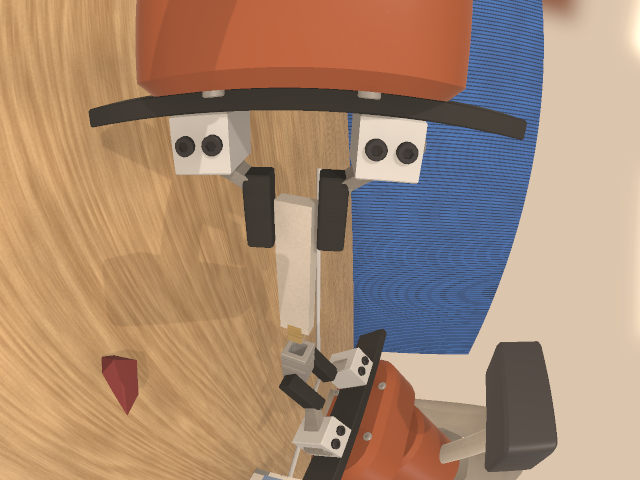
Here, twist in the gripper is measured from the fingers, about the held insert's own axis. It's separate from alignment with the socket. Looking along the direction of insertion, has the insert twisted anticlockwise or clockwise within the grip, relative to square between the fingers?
clockwise
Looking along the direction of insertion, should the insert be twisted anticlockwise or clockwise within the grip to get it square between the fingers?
anticlockwise
